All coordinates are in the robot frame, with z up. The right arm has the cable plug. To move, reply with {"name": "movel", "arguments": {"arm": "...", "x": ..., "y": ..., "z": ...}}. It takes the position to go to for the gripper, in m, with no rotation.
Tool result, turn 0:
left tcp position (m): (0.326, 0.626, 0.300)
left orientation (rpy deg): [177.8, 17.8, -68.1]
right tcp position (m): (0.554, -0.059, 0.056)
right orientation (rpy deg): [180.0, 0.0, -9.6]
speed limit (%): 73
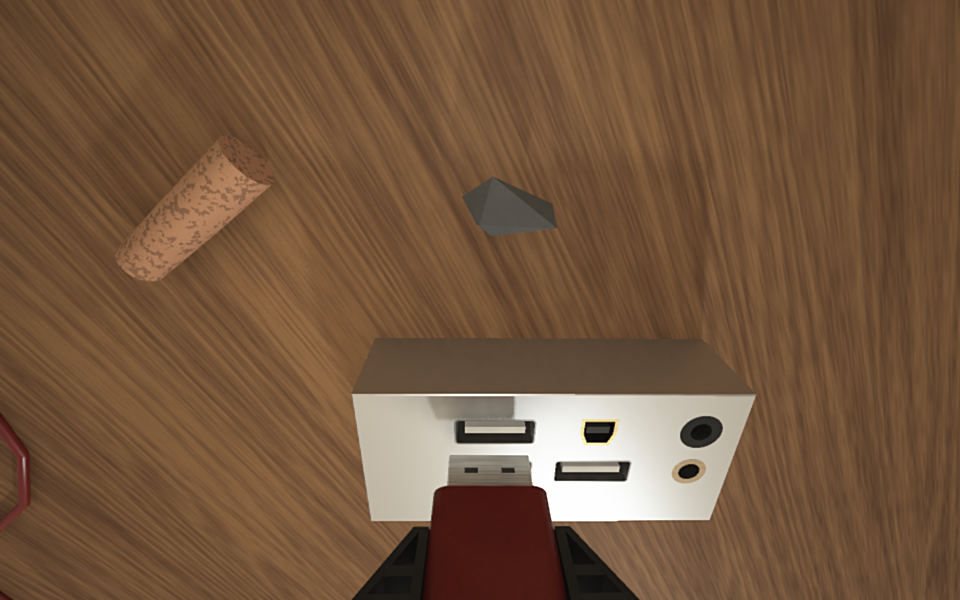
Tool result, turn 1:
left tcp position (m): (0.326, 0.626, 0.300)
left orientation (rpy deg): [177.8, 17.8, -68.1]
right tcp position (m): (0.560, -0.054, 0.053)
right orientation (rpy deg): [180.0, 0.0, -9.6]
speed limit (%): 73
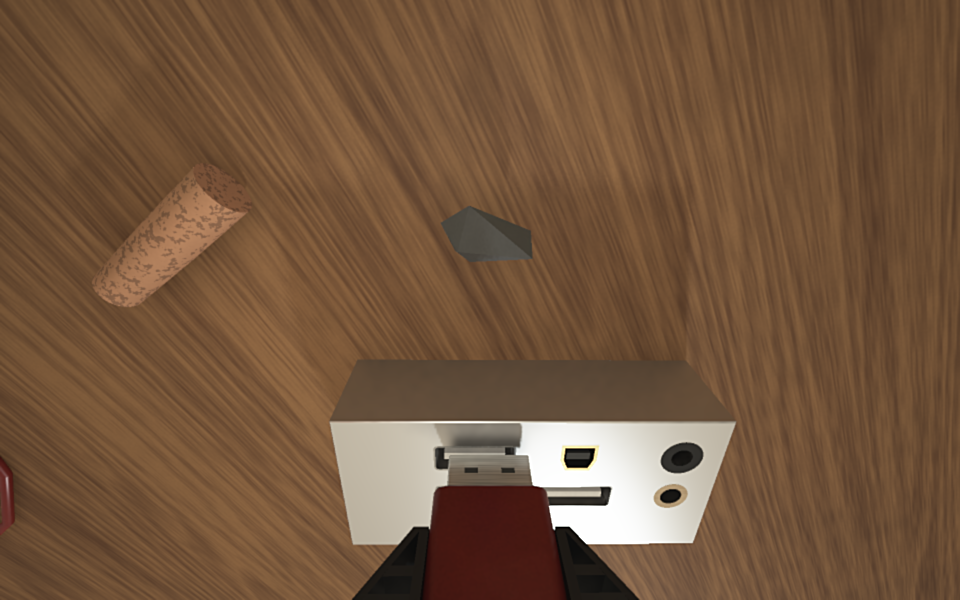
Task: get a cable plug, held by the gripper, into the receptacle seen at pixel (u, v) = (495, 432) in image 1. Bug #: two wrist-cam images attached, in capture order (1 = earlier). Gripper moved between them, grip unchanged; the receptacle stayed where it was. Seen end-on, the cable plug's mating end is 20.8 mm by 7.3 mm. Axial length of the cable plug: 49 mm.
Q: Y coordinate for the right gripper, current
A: -0.054

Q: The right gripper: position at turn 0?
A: (0.554, -0.059, 0.056)
